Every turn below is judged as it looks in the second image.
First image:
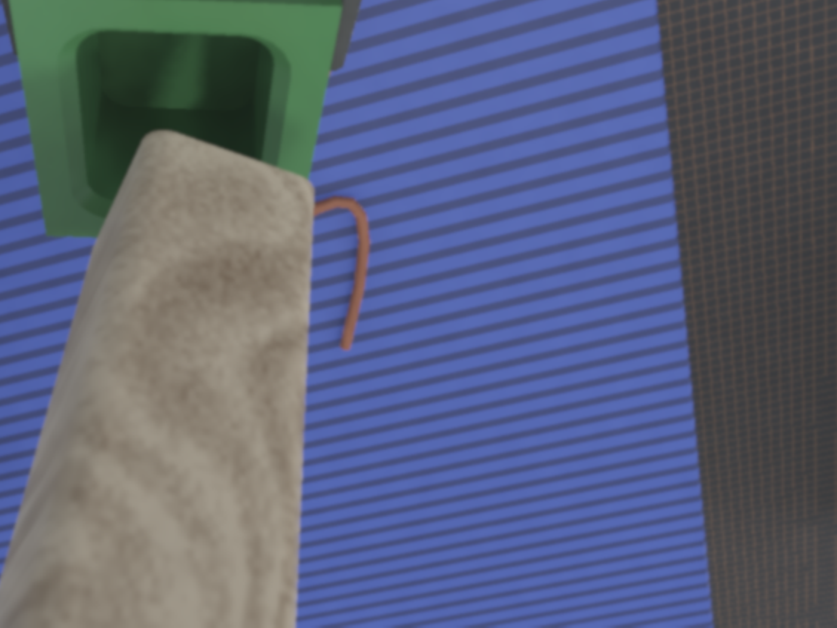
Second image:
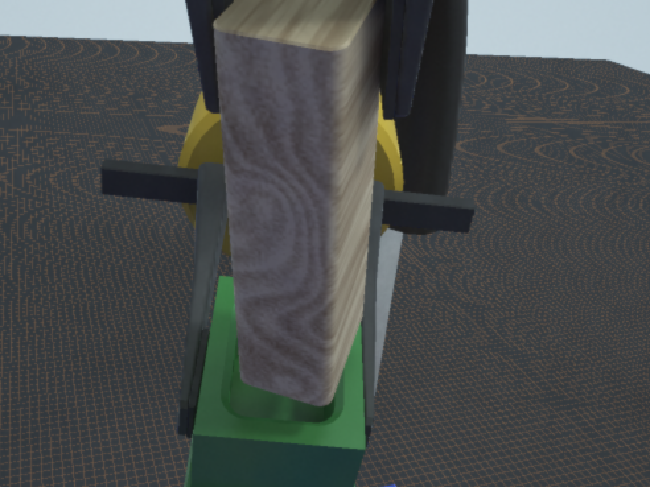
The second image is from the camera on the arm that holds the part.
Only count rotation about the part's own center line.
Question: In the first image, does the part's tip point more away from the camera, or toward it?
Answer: Away

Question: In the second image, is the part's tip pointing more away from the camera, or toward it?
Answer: Away

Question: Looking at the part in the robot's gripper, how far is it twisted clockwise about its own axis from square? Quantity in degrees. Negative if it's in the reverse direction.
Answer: 18
